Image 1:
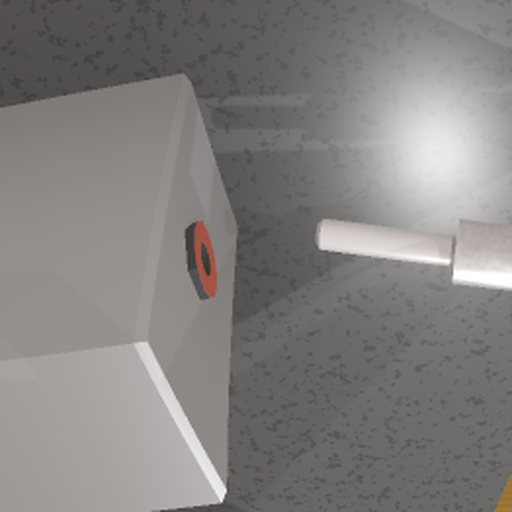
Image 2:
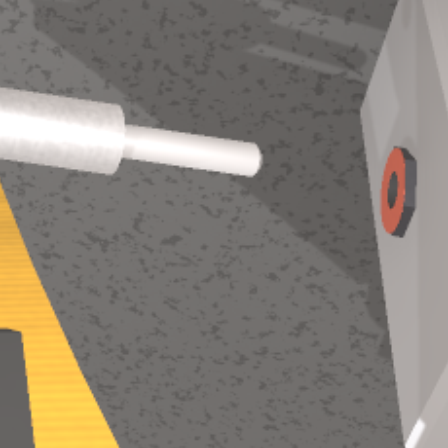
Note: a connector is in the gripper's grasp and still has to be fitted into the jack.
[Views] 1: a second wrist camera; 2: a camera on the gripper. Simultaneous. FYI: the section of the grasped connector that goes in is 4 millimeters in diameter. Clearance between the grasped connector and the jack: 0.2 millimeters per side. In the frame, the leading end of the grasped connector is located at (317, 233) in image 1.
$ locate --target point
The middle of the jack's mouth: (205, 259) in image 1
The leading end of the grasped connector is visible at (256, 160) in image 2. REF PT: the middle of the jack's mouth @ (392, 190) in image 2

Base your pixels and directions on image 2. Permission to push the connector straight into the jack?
No. Swing the connector's back end 17 deg away from the camera, pivoting on its tip. Move the connector 0.6 mm down in the image and 1.0 mm towards the camera. Then slide it straight in.
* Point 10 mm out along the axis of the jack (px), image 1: (279, 247)
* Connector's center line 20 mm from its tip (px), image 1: (471, 253)
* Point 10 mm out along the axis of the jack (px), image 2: (303, 174)
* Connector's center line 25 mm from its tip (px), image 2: (56, 131)
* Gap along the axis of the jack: 15.2 mm
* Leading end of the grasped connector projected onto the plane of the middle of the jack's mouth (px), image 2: (391, 184)
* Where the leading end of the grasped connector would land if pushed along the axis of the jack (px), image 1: (205, 251)
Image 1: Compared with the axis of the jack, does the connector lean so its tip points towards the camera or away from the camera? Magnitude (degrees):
Away, 3 deg
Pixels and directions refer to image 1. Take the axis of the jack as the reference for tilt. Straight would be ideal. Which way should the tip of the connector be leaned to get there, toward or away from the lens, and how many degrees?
Toward the lens, 3°
